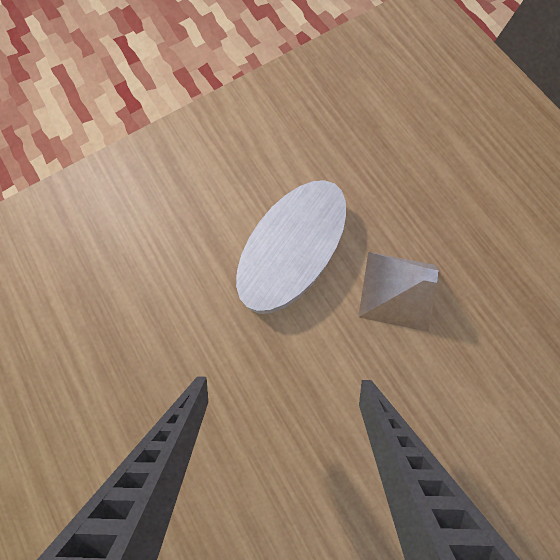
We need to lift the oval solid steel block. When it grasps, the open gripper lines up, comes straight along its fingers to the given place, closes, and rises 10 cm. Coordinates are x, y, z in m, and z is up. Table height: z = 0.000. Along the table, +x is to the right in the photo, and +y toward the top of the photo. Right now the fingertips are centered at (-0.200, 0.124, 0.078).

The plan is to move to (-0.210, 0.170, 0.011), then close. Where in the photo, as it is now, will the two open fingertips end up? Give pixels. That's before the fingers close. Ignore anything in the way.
(220, 306) and (318, 307)

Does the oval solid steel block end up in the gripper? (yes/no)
no

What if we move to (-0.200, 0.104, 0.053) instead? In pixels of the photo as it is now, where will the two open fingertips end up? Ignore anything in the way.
(217, 421) and (350, 424)

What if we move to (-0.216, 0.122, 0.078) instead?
(173, 392) and (325, 395)
